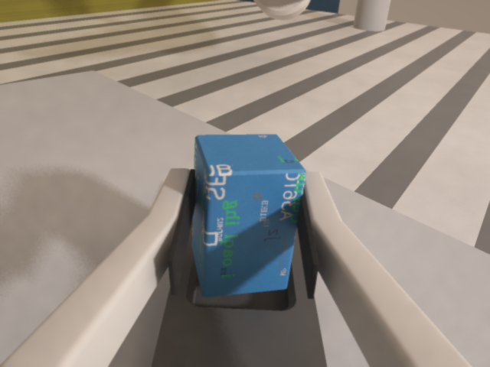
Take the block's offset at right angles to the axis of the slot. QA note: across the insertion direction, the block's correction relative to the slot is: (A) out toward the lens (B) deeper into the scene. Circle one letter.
B

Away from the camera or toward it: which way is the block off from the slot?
toward

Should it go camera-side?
No.

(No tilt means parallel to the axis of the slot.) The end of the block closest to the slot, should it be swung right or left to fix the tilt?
It should be swung right.

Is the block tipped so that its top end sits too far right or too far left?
right

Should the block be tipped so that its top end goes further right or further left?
left

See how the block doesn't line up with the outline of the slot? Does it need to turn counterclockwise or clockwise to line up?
clockwise

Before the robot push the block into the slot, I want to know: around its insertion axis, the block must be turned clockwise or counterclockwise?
Clockwise

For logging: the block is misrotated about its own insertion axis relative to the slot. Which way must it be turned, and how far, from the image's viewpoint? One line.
clockwise 13.9 degrees

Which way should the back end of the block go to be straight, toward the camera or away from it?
Toward the camera, by 2.1°.

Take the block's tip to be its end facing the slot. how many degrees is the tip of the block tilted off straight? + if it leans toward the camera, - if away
+2.1°

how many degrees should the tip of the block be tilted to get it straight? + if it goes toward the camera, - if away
-2.1°

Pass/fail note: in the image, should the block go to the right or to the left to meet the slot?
To the right

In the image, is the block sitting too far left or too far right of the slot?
Left

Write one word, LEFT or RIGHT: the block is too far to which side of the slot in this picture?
LEFT

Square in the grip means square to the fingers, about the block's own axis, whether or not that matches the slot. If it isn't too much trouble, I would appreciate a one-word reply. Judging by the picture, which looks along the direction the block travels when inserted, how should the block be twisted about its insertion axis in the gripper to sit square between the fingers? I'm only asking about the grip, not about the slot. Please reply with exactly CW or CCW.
CW

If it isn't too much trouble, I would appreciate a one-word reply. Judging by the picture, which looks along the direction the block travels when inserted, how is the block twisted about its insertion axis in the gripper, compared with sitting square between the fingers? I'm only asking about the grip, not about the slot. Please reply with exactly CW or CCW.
CCW
